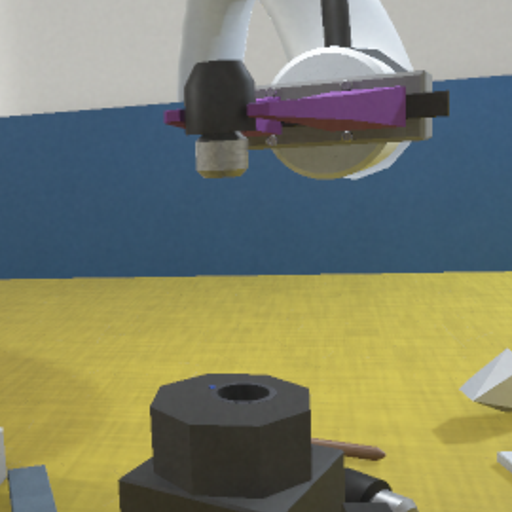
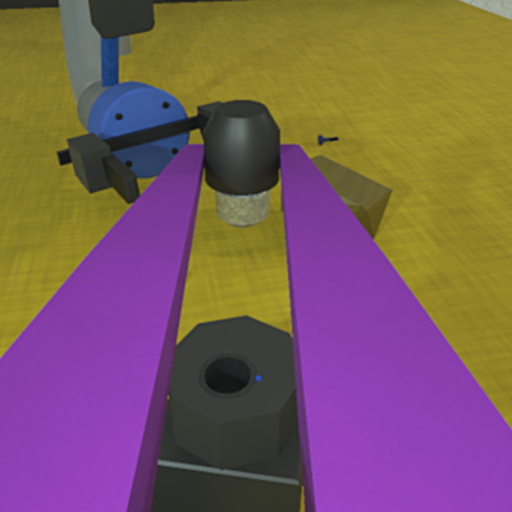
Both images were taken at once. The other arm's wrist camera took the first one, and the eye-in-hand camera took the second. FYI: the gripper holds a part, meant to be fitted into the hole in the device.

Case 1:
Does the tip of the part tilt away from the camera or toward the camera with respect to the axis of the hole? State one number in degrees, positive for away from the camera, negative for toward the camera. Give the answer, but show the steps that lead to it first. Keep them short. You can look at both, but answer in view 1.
If it were straight, the part would be seen about 87° from end-on
It's seen about 87° from end-on
Its upper end leans 87 - 87 = 0°
So: 0
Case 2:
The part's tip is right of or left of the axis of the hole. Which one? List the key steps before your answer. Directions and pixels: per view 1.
Tip at (222, 176), hole at (243, 392)
Gap along the axis ≈ 70.2 mm
Pushed straight in, it lands at (231, 385)
Its miss has a component of 11.7 px left
Scale that way ≈ 3.06 px/mm
Offset = 11.7 / 3.06 = 3.8 mm
So: Left
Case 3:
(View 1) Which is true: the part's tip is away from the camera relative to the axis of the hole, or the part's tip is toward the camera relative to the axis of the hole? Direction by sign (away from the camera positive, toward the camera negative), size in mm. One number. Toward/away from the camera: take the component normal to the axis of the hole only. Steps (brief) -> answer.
View 1: tip at (222, 176), hole at (243, 392)
View 2: tip at (242, 217), hole at (227, 375)
Let g be the gap along the axis, d the offset away from view 1's camera, and s the offset to the right in view 1
s ≈ -3.8 mm
In view 1 it looks 68.8 mm out along the axis: 0.95 g + 0.32 d = 68.8
In view 2 it looks 44.7 mm out along the axis: 0.7 g - 0.69 d - 0.19 s = 44.7
Solving: g = 70.0 mm, d = 7.3 mm
So: +7.3
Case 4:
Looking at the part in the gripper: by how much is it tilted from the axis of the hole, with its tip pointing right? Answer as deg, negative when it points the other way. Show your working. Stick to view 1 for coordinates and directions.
Tip at (222, 176)
30 mm back along its center line: (219, 81)
If it were straight, that would be at (218, 81)
The difference has a component of 0.3 px right
At about 3.21 px/mm, that's 0.3 / 3.21 = 0.1 mm
Its upper end leans asin(0.1 / 30) = 0° that way
So: 0
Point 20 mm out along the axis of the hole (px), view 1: (240, 333)
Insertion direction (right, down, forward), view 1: [0.07, 0.99, 0.16]
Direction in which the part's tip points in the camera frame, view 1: [0.06, 0.99, 0.16]
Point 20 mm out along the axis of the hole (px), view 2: (226, 331)
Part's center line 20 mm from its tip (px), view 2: (242, 159)
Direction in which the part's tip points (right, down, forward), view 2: [0.00, 0.92, 0.39]
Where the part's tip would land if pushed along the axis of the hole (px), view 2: (243, 387)
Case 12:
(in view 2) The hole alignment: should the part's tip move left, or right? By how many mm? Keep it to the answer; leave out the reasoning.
5.7 mm left
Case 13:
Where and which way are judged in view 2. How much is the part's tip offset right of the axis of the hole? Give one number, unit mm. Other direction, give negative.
+5.7
